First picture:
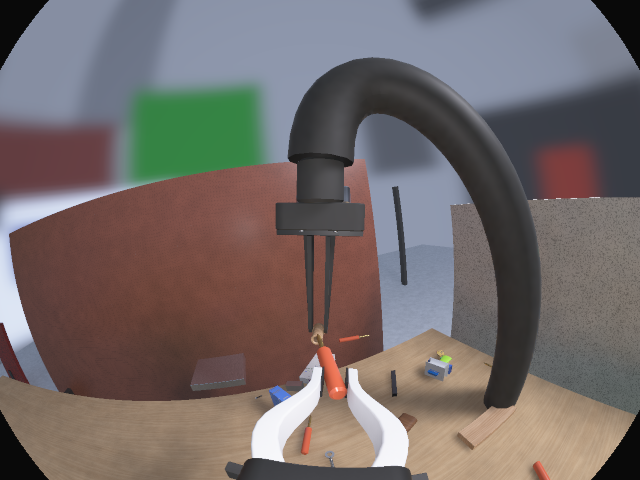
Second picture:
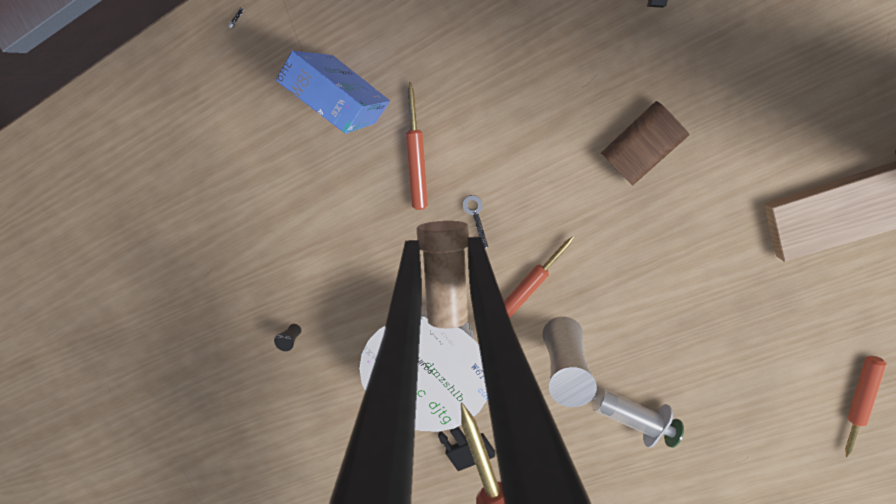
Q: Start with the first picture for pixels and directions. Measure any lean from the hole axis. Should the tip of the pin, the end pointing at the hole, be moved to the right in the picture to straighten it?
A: Yes

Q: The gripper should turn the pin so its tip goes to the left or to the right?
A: So the tip goes to the right.

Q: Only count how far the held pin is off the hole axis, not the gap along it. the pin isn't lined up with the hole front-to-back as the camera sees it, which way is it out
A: forward, toward the camera

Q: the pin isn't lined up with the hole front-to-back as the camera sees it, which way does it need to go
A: back, away from the camera

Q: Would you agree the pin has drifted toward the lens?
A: Yes
